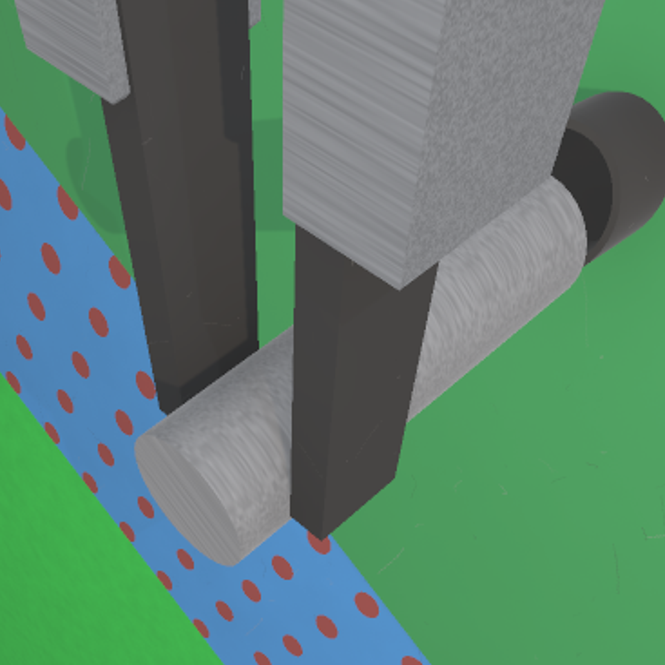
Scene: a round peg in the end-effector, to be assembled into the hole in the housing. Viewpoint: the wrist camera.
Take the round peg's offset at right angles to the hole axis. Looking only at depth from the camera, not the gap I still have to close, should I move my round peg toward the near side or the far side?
Toward the near side.

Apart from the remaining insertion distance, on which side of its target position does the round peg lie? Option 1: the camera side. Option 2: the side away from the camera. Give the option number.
2

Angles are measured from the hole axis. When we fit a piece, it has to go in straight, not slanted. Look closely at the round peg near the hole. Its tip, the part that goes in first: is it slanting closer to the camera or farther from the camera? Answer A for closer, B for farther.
A

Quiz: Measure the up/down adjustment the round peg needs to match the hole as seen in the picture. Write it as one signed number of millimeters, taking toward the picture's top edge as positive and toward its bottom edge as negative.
+5 mm

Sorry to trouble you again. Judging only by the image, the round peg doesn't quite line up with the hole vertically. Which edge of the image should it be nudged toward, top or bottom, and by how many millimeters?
Top, 5 mm

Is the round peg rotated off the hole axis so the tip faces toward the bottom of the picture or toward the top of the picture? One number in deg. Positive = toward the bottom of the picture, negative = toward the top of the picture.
-6

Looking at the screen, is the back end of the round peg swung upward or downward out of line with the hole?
downward

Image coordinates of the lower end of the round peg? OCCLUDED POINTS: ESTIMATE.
(528, 237)

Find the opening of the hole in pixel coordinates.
(549, 201)

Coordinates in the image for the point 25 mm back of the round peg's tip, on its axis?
(459, 290)

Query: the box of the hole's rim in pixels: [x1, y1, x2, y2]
[492, 127, 612, 269]

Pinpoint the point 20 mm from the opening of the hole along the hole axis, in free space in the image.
(505, 226)

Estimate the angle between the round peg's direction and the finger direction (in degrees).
90

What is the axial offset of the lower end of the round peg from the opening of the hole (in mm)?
12

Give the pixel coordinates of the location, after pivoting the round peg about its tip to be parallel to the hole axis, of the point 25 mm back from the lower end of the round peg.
(470, 271)

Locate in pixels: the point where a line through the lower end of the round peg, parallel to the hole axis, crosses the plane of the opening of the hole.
(554, 222)
